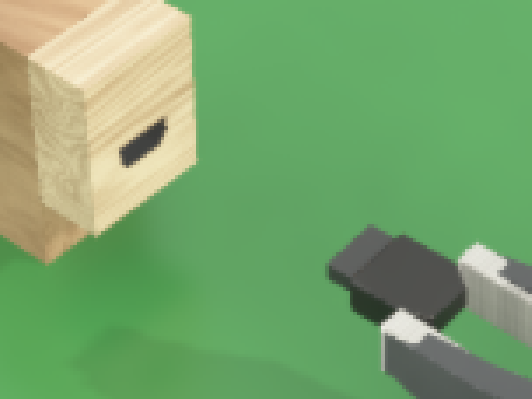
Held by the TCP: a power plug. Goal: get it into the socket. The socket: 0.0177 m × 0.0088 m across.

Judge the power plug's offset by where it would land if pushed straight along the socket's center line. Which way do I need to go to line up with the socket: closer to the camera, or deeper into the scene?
Deeper into the scene.

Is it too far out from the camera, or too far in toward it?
Too far in toward the camera, 2.9 mm.

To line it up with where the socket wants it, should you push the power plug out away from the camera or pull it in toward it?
Push out

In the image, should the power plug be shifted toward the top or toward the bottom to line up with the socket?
Toward the bottom

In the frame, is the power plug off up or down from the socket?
up
